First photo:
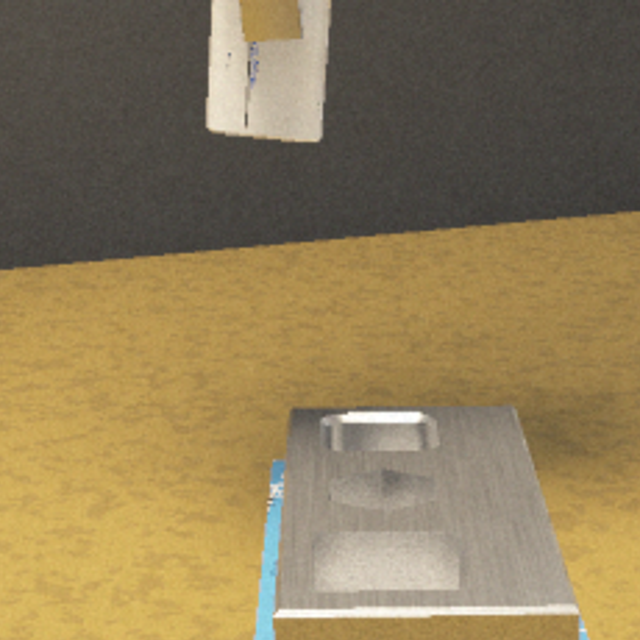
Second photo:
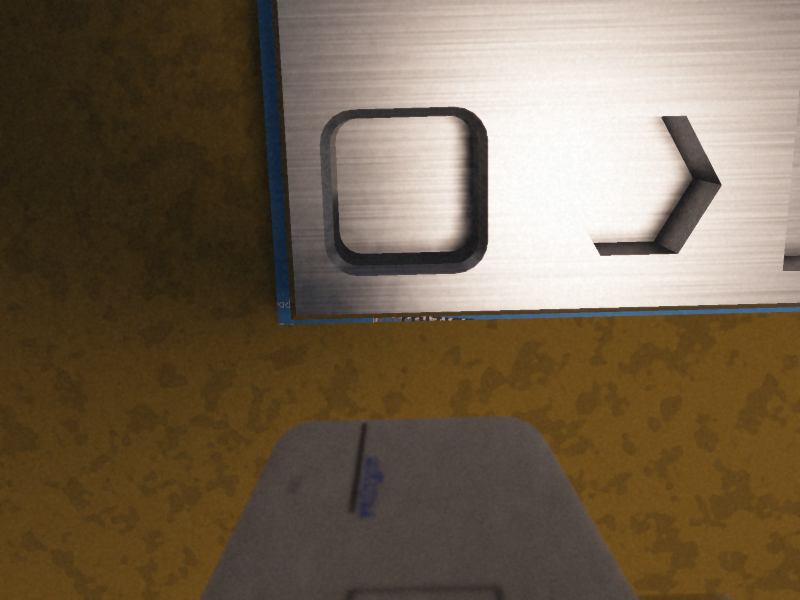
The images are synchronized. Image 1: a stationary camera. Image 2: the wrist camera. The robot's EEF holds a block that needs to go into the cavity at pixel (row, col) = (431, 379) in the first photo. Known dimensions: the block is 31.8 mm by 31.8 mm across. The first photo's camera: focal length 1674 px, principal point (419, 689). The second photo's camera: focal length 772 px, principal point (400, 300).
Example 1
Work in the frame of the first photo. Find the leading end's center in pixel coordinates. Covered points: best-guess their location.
(265, 129)
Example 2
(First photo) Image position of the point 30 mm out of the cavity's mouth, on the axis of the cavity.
(378, 336)
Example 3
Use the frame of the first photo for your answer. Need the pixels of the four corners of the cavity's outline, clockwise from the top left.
(326, 416), (428, 415), (434, 447), (326, 449)
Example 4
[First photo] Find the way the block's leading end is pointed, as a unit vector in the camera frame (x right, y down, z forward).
[-0.10, 0.89, 0.45]
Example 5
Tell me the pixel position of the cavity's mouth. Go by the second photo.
(405, 193)
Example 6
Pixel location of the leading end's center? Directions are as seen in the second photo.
(412, 548)
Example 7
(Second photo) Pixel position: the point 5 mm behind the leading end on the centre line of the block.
(412, 569)
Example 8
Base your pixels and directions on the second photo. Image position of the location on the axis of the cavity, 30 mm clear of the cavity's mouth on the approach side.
(406, 210)
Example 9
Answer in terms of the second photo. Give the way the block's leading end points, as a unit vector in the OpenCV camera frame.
[0.00, -0.14, 0.99]
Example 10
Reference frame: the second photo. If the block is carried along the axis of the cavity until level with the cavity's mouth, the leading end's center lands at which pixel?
(406, 333)
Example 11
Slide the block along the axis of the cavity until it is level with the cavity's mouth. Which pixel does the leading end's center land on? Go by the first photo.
(275, 432)
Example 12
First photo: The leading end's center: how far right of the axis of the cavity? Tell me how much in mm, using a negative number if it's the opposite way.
-31.9
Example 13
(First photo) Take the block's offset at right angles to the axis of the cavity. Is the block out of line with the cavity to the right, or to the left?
left
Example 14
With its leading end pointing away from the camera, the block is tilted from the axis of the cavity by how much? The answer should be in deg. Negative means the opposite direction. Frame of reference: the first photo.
0.4
